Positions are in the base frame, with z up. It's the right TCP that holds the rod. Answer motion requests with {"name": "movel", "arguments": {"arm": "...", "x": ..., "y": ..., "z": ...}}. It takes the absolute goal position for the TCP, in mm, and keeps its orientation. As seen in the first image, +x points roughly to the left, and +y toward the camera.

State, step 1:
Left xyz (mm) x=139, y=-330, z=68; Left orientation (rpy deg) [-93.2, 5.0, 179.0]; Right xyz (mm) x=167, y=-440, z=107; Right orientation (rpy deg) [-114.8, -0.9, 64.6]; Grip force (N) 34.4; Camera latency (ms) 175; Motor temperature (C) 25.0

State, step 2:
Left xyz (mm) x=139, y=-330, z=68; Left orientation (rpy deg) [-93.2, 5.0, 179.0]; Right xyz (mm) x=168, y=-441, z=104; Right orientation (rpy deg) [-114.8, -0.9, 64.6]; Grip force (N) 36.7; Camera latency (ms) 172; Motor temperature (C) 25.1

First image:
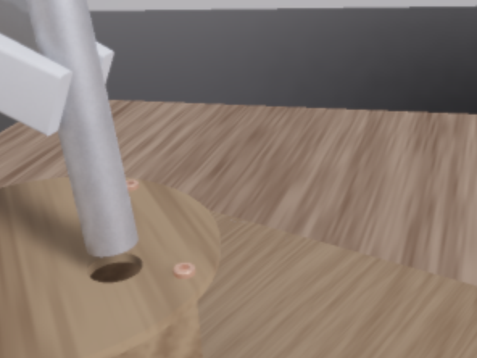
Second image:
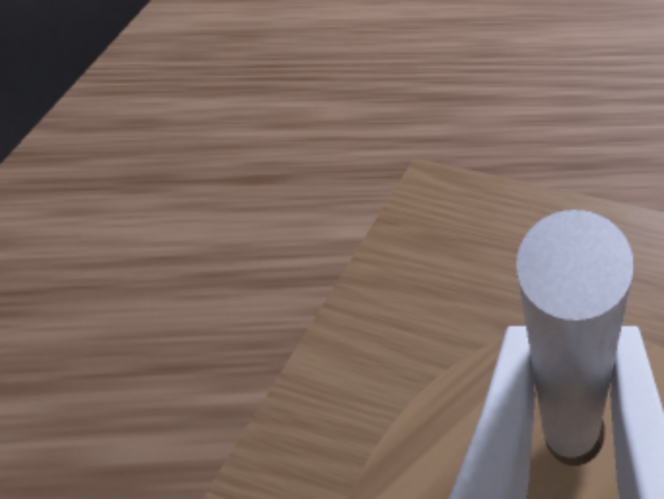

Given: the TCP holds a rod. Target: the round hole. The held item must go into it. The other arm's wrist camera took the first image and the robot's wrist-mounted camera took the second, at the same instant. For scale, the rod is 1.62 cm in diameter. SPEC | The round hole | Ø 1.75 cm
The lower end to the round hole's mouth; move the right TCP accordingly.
{"name": "movel", "arguments": {"arm": "right", "x": 168, "y": -440, "z": 96}}
